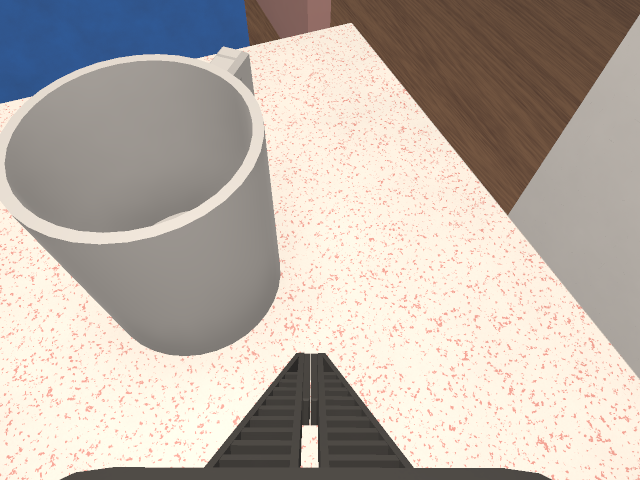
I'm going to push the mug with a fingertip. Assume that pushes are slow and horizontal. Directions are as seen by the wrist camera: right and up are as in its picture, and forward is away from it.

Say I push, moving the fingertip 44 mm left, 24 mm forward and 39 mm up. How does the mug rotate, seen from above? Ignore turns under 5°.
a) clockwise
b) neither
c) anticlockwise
b
